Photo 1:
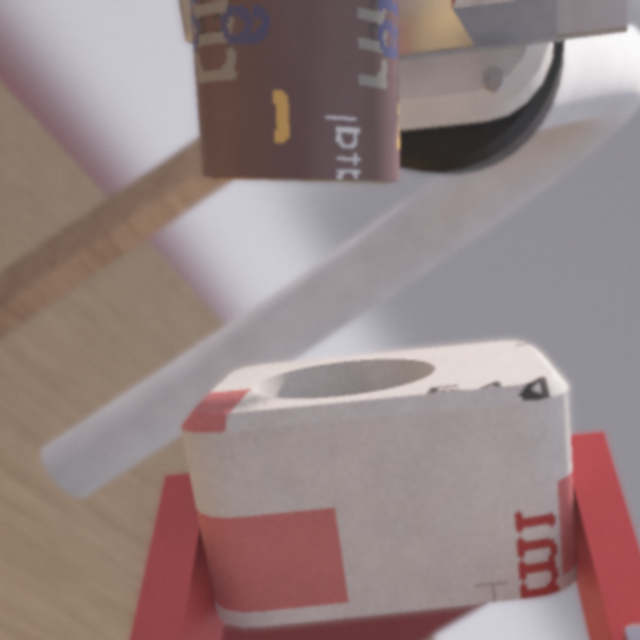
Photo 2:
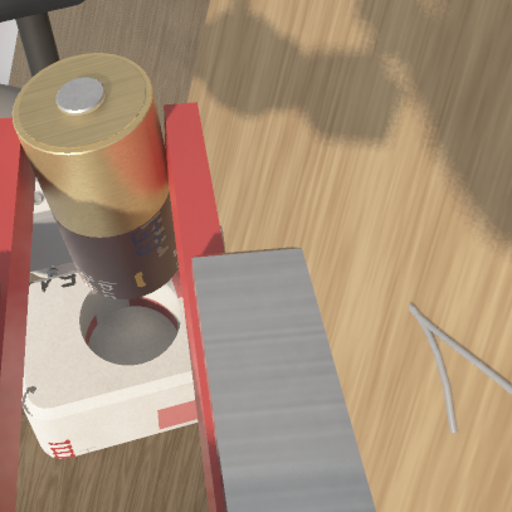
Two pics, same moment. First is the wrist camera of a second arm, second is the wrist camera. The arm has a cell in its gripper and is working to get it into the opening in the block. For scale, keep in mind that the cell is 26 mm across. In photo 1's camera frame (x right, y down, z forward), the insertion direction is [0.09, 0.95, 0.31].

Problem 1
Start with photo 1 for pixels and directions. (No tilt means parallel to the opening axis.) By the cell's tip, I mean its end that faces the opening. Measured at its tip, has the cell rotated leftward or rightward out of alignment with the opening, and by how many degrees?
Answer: Leftward, 6°
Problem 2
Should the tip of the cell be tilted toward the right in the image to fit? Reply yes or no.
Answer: yes
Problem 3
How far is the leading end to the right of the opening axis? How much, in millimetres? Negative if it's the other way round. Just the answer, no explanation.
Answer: -2
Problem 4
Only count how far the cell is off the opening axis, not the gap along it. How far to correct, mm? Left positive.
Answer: -2 mm
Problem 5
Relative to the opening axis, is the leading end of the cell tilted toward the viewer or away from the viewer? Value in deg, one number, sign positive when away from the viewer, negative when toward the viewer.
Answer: 2
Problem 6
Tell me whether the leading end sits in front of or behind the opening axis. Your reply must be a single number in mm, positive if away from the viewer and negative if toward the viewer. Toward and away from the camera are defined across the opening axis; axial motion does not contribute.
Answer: -2
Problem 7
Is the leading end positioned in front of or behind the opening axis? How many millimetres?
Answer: 2 mm in front
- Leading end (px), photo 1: [302, 181]
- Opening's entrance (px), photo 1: [345, 376]
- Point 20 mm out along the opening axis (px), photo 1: [326, 236]
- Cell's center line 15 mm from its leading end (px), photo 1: [297, 58]
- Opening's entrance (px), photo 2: [130, 316]
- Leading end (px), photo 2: [129, 250]
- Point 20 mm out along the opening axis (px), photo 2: [124, 275]
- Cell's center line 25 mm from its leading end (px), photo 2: [108, 184]
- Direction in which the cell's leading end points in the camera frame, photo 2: [0.15, 0.68, 0.71]
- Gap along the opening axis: 27 mm
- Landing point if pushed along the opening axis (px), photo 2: [136, 308]
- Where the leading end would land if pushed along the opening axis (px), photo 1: [329, 380]
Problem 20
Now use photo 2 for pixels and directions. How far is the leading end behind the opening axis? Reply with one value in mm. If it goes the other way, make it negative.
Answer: 2
